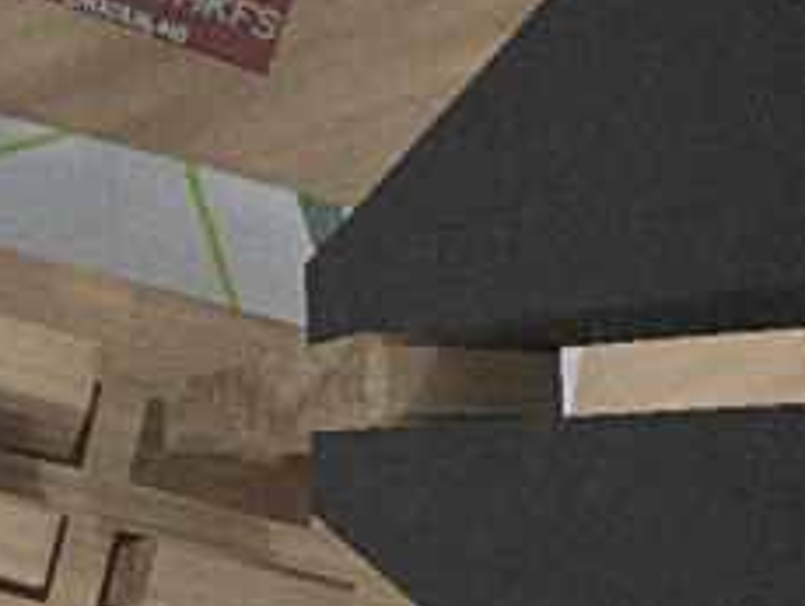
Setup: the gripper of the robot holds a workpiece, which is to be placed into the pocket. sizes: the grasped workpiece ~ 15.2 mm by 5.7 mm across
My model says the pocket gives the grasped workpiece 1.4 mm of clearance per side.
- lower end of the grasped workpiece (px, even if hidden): (241, 419)
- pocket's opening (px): (229, 462)
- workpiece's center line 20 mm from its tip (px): (351, 401)
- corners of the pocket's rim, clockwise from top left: (148, 395), (328, 444), (309, 530), (127, 482)
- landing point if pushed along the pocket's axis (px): (225, 431)
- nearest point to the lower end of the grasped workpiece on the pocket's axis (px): (245, 453)

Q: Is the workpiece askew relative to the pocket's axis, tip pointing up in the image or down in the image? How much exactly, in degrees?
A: 3° up

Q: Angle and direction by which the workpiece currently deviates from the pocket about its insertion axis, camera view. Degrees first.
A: 16° counterclockwise

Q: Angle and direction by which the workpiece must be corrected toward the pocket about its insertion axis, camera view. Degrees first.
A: 16° clockwise

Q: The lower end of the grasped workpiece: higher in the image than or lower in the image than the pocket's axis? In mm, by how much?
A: 3 mm higher

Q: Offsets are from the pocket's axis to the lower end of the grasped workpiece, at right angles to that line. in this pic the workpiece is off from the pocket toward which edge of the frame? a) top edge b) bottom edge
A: a
